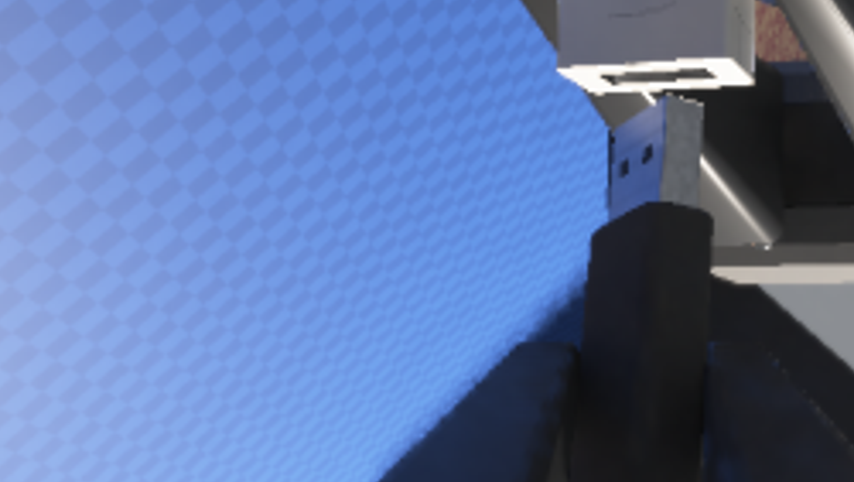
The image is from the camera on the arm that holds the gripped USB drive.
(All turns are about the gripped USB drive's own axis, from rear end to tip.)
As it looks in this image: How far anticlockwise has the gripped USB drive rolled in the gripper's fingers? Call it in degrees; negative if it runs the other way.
-28
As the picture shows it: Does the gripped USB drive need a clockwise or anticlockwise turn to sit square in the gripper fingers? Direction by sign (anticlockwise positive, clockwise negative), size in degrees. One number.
+28
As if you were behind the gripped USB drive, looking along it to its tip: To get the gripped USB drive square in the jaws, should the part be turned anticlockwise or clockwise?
anticlockwise
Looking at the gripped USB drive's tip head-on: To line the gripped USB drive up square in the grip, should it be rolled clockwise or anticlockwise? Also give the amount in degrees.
28° clockwise
